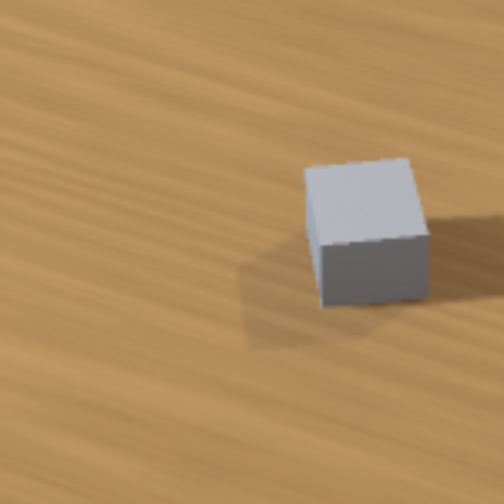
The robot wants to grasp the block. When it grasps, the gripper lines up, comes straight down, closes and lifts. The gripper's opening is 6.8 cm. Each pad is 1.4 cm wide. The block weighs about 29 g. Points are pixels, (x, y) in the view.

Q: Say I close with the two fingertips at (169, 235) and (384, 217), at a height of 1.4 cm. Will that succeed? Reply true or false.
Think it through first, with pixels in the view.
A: Way in: a finger hits the block at (387, 205).
Answer: false
